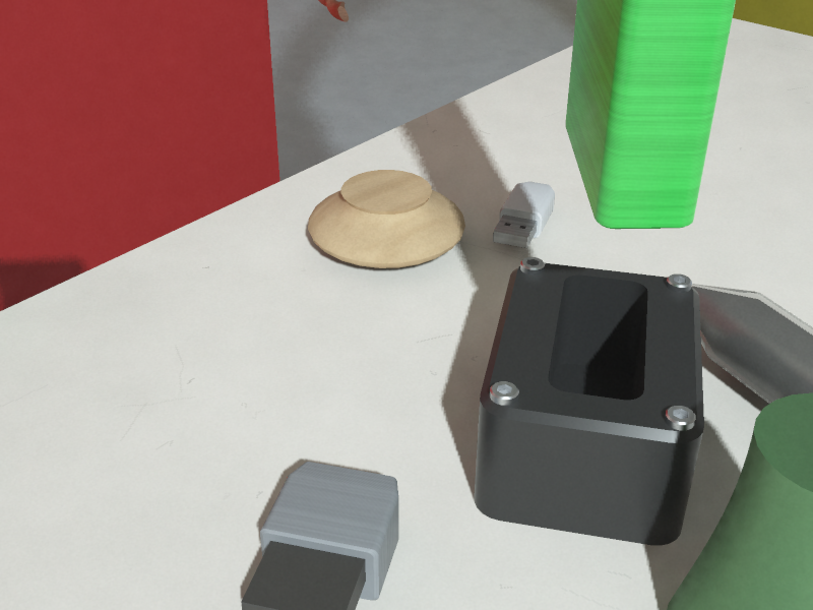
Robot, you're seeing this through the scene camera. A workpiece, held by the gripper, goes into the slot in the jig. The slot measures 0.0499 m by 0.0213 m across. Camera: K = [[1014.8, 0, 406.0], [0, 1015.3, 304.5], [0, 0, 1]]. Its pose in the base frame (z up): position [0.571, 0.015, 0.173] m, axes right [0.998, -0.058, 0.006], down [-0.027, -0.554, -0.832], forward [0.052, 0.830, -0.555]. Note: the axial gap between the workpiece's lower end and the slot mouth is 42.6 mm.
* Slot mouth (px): (601, 332)
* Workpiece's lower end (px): (624, 170)
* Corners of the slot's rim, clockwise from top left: (565, 273), (648, 282), (643, 402), (545, 389)
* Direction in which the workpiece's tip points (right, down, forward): [0.00, 0.80, 0.59]
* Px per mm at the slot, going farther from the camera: 2.4
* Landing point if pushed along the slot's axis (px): (602, 331)
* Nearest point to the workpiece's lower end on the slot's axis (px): (623, 171)
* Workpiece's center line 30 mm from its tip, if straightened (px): (642, 35)
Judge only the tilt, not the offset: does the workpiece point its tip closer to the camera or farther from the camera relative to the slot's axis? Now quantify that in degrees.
Farther, 3°
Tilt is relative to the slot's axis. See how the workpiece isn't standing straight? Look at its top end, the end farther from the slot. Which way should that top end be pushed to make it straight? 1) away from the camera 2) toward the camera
1
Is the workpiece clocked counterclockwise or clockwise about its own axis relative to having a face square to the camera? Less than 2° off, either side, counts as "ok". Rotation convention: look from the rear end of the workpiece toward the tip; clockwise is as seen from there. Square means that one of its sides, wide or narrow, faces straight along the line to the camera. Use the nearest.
Counterclockwise
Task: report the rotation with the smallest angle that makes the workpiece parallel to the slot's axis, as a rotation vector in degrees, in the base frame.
[-3, 1, 0]
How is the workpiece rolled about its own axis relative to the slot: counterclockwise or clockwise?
Counterclockwise
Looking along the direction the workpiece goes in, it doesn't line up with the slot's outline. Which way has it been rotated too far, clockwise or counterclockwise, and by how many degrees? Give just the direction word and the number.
counterclockwise 13
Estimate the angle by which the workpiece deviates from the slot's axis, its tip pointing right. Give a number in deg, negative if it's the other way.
0
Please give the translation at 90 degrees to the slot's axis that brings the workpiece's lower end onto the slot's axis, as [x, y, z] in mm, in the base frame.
[-0.3, -0.3, 0.0]
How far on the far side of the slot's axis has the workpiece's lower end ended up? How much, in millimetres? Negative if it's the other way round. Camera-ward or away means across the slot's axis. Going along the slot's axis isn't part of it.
0
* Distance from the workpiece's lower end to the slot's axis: 0 mm
